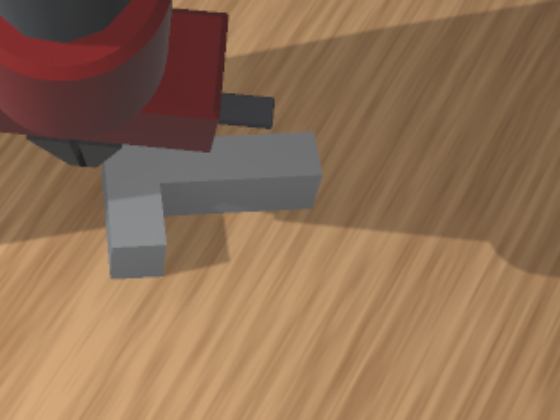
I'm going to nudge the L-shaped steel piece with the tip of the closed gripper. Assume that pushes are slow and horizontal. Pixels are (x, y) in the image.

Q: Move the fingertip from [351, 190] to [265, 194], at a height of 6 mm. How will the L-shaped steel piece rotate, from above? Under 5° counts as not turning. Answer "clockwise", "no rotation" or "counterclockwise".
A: no rotation
